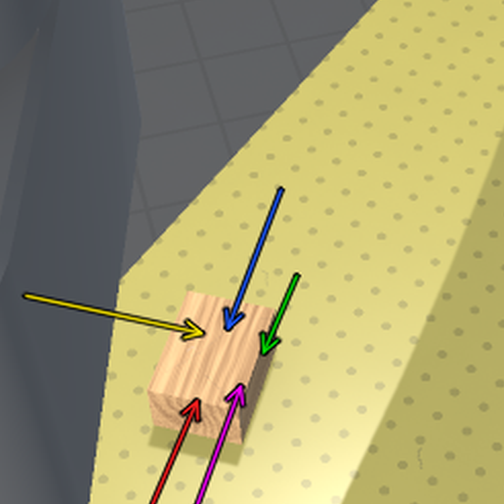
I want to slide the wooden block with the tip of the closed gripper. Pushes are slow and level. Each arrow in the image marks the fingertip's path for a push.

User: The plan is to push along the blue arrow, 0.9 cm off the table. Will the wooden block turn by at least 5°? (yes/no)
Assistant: no
